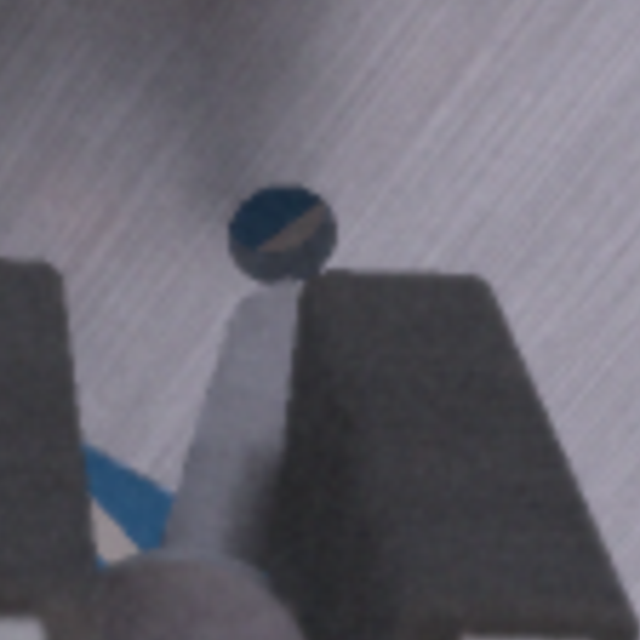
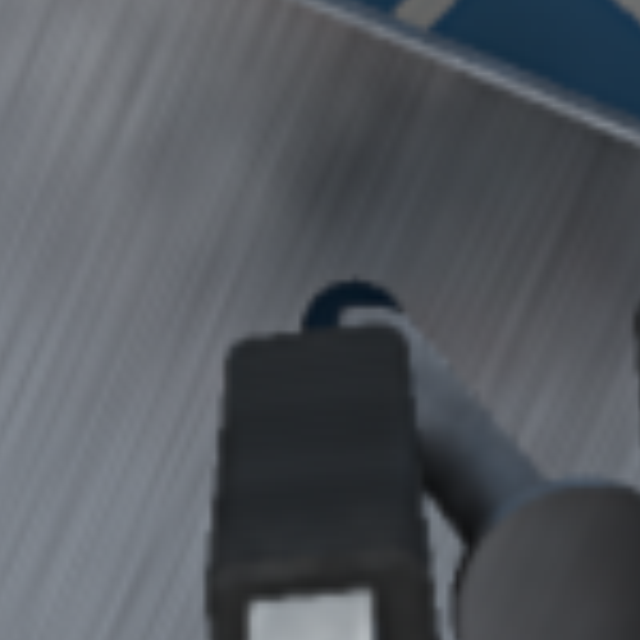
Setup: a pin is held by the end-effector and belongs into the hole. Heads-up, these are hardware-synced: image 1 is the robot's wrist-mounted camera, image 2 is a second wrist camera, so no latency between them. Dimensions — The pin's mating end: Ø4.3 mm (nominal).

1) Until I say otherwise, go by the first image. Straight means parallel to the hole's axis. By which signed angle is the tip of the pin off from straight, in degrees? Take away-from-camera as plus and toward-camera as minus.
+5°
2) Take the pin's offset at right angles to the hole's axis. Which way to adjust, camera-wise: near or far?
Near.
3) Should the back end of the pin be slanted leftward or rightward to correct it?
It should be slanted rightward.
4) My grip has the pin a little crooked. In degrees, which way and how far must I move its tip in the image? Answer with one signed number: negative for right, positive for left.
11°
